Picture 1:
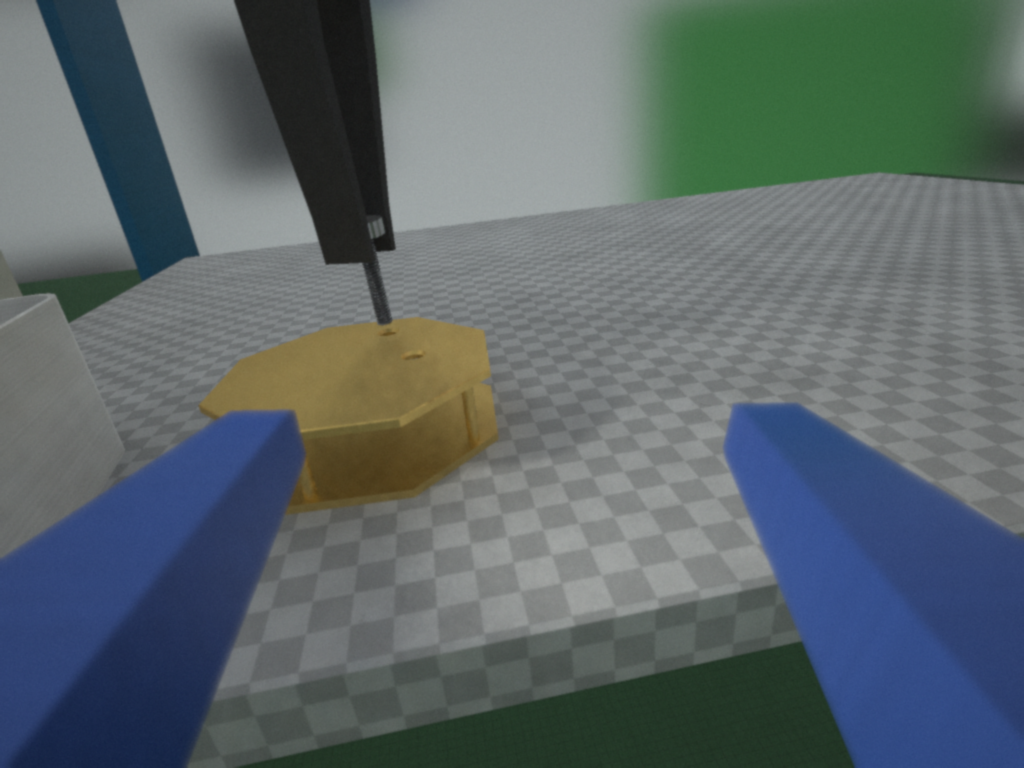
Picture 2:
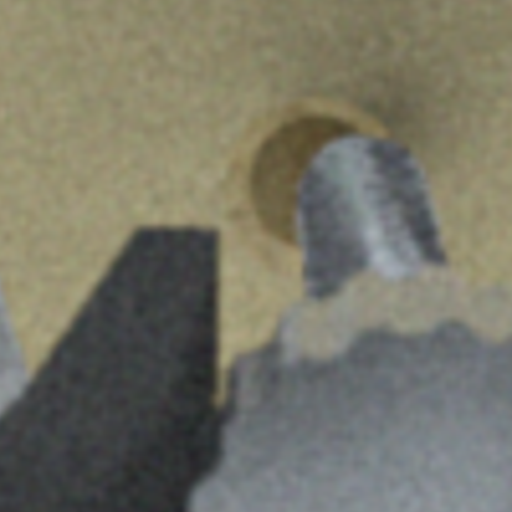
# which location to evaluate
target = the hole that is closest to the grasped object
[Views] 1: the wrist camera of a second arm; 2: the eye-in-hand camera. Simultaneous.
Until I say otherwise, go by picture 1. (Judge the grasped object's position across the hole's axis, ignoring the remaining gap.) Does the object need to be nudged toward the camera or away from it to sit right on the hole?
Away from it
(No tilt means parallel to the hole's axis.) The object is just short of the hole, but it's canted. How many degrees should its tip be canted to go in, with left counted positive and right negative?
+2°
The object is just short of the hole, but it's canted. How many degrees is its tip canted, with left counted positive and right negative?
-2°
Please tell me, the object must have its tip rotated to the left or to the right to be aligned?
To the left.
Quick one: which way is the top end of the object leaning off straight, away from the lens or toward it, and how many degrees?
Toward the lens, 4°
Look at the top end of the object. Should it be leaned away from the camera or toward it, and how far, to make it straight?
Away from the camera, 4 degrees
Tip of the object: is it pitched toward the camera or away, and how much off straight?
Away, 4°
